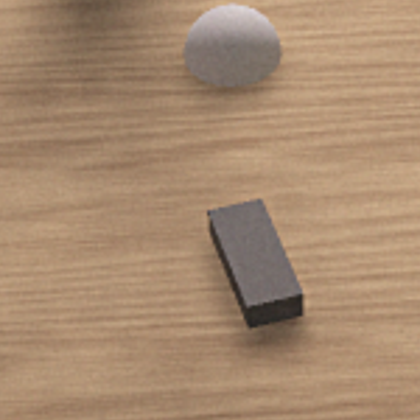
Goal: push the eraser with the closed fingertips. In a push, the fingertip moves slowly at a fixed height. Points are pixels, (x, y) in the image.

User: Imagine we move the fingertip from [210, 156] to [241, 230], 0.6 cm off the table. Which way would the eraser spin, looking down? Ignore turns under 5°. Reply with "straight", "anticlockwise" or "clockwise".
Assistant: straight
